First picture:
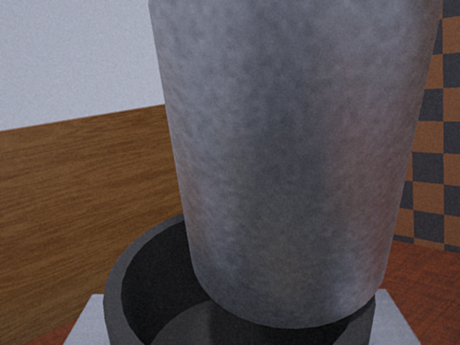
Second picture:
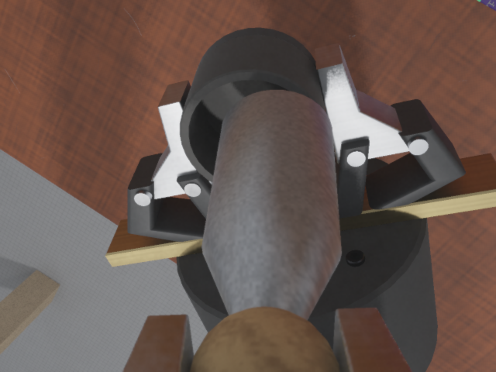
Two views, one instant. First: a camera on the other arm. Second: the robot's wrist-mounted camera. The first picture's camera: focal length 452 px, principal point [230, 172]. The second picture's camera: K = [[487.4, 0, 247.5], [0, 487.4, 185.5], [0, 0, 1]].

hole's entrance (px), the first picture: [238, 275]
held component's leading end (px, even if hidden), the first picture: [286, 247]
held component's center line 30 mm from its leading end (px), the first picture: [290, 10]
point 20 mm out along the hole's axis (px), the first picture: [235, 133]
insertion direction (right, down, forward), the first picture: [0.02, 0.87, 0.49]
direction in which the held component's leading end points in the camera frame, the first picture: [0.06, 0.80, 0.60]
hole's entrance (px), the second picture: [252, 138]
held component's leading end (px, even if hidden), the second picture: [276, 134]
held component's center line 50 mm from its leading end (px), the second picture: [266, 352]
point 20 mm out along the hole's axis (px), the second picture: [245, 194]
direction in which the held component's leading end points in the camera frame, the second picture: [0.07, -0.73, 0.68]
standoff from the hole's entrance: 3 mm
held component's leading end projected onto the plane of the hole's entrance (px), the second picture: [276, 126]
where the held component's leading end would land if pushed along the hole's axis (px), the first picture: [285, 265]
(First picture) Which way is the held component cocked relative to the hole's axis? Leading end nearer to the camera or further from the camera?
further
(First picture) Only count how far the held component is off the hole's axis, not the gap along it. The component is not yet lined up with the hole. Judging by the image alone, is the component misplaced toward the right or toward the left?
Toward the right
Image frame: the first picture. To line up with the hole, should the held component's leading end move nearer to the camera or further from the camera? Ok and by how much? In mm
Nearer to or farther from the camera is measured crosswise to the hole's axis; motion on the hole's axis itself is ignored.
nearer, 2 mm
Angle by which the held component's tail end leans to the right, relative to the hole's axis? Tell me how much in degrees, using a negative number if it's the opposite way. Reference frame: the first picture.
-1.7
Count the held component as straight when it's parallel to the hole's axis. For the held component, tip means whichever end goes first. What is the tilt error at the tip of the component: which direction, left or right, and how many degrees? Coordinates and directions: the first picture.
Right, 1.7°
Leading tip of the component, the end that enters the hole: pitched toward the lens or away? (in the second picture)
Toward the lens
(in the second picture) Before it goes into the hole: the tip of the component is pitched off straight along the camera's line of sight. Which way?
Toward the lens
